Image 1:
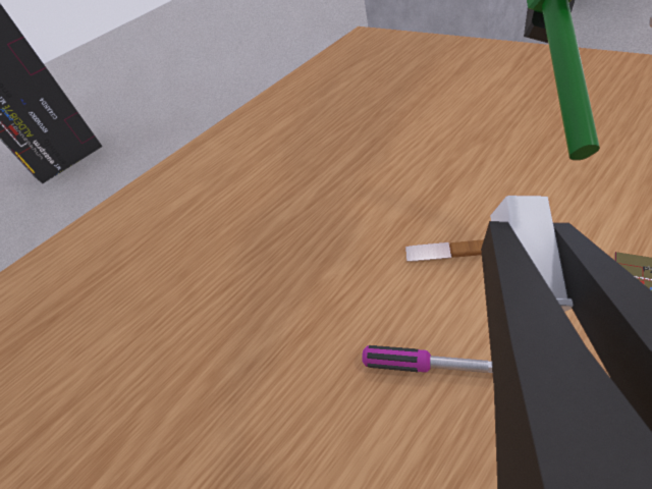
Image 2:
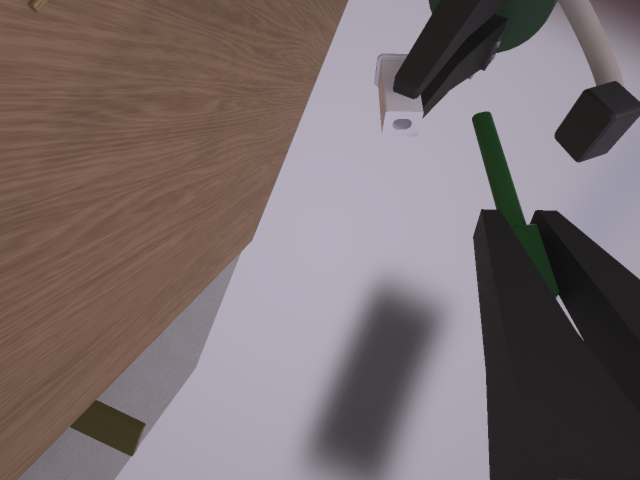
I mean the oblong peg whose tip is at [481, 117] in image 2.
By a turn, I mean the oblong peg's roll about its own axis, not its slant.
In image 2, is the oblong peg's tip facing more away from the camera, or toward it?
away

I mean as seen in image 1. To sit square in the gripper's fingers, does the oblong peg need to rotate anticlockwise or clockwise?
anticlockwise

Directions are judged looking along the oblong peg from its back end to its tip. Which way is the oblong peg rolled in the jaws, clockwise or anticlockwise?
anticlockwise
